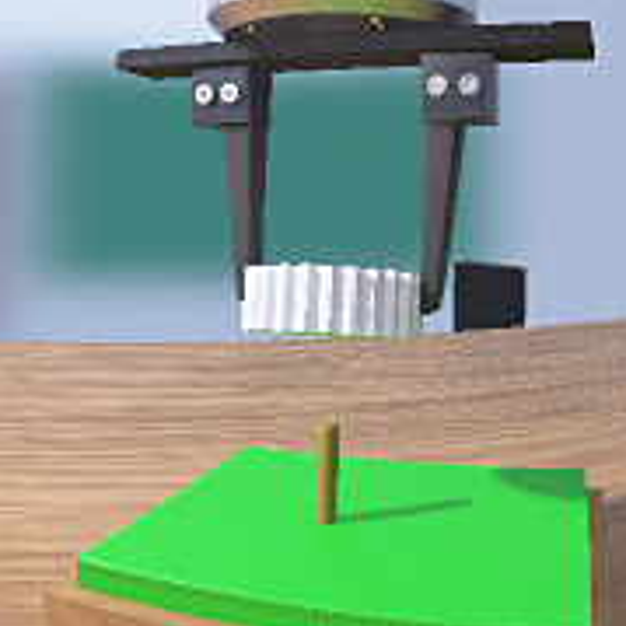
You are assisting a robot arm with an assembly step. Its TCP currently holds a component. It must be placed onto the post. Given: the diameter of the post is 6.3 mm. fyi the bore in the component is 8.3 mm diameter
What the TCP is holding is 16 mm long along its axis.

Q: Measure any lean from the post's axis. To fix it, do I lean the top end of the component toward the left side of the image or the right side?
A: Left side

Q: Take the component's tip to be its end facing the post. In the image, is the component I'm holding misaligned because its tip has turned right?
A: No

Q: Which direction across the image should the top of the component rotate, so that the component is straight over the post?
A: Left

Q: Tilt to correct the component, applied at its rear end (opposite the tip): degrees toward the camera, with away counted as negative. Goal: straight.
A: 11°

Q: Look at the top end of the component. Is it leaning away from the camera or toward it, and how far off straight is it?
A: Away from the camera, 11 degrees
